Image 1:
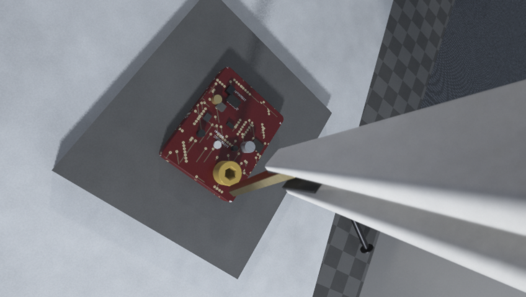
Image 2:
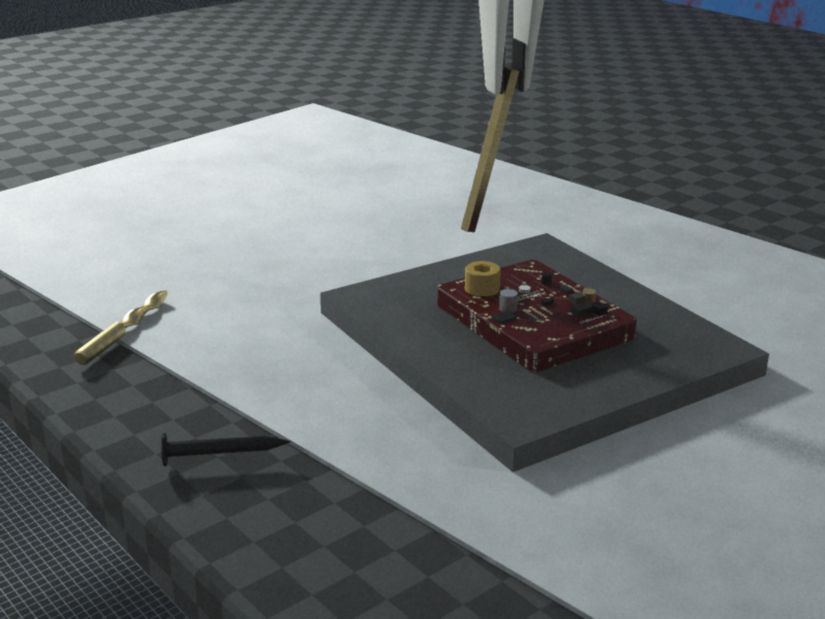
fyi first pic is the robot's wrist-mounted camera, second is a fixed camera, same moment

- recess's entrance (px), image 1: (230,173)
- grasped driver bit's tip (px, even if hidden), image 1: (234,190)
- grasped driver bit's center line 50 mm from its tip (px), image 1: (268,177)
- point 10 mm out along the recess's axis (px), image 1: (237,173)
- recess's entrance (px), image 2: (482,268)
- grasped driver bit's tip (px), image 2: (468,229)
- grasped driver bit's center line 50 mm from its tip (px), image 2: (496,125)
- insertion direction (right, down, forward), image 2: [0.00, 0.89, 0.46]
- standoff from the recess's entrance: 16 mm
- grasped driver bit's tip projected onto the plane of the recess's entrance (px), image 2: (467,261)
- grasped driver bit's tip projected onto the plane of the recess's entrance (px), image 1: (224,188)
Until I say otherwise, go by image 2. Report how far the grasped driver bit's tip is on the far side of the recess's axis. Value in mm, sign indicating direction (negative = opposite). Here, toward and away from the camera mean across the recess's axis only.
7
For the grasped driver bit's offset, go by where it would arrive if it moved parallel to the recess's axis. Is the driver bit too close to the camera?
No.
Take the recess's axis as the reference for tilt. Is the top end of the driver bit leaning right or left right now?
Right
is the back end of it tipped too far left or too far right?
right
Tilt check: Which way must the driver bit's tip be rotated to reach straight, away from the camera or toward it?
The tip must be rotated 2° away from the camera.
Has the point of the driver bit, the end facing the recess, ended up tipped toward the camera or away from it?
Toward the camera
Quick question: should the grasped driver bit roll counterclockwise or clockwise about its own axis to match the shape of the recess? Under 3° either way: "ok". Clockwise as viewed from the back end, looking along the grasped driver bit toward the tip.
counterclockwise
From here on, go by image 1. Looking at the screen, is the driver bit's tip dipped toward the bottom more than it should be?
Yes
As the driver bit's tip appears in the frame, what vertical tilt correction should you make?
Tip tilted up
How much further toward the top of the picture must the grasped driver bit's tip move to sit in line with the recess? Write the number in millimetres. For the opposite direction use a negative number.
10
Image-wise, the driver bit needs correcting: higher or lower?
Higher
